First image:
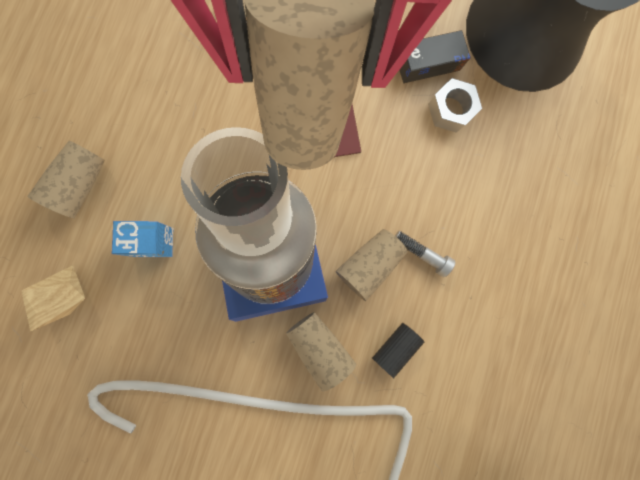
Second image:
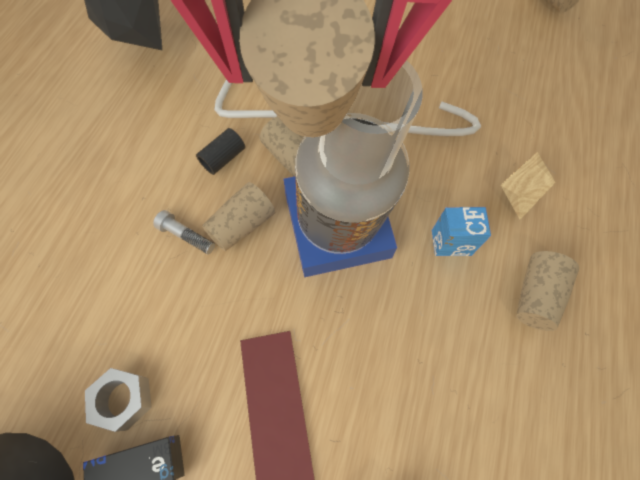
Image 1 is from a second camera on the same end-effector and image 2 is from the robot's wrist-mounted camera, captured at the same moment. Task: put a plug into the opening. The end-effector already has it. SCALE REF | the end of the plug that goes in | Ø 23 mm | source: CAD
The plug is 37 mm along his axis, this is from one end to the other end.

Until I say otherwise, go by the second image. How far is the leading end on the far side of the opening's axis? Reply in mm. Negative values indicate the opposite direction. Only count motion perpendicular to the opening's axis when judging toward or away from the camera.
-10.4
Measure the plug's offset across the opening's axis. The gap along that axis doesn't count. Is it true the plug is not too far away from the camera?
Yes
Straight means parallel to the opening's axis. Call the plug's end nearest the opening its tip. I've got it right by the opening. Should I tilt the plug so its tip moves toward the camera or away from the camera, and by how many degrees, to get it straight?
Tip toward the camera, 16.7°
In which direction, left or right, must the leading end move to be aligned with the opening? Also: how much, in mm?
right, 16.5 mm
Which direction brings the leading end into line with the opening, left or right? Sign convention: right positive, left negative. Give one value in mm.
16.5
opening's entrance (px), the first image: (234, 175)
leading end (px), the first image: (301, 141)
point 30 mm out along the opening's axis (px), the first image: (209, 113)
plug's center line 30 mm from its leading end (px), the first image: (308, 32)
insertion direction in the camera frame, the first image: [-0.04, 0.25, 0.97]
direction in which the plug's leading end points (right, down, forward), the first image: [-0.08, 0.51, 0.86]
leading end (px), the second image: (312, 100)
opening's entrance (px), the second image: (373, 89)
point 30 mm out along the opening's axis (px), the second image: (397, 5)
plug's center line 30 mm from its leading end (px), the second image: (308, 53)
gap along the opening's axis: 5.2 mm
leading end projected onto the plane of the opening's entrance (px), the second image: (311, 111)
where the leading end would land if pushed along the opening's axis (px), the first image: (301, 150)
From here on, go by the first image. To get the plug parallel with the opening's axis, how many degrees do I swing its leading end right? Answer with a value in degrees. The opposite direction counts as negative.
5.8
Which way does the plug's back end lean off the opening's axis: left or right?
right
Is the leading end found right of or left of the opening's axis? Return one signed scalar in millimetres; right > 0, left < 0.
19.1
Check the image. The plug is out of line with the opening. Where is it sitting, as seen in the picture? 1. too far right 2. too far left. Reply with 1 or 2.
1
